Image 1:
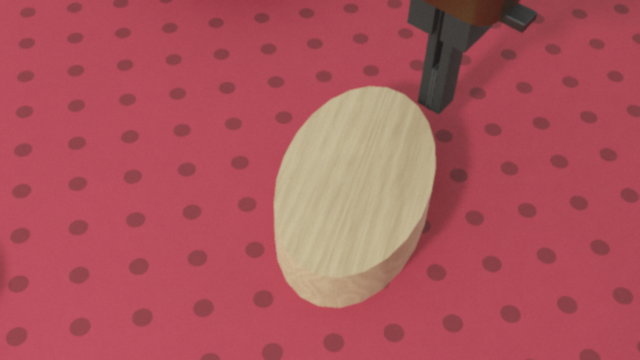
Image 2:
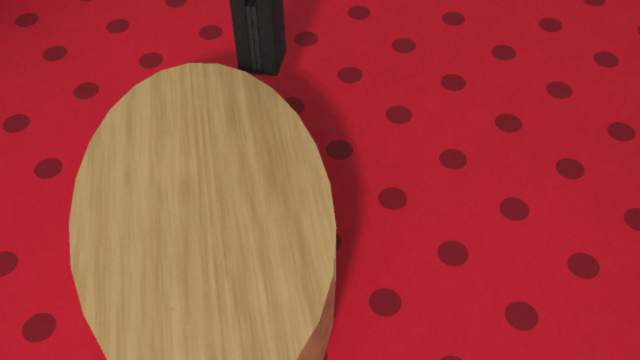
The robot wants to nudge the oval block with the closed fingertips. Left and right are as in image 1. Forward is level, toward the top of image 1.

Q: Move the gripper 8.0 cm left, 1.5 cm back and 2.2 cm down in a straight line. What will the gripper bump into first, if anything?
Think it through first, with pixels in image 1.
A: Path of the gripper's tip: [435, 101] to [304, 140]
Height above the table: 1.9 cm to -0.2 cm
After 1.2 cm, a finger hits the oval block at [402, 110].
Answer: The oval block
